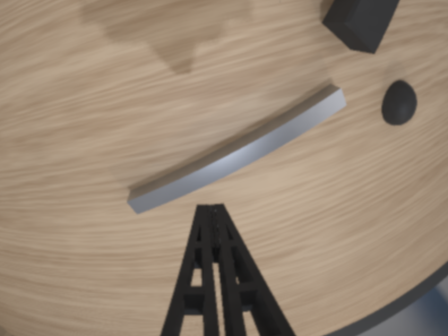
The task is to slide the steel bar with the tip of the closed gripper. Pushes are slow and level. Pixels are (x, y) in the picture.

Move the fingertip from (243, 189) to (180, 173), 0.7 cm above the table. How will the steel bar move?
It slides, and turns clockwise by about 10° (seen from above).
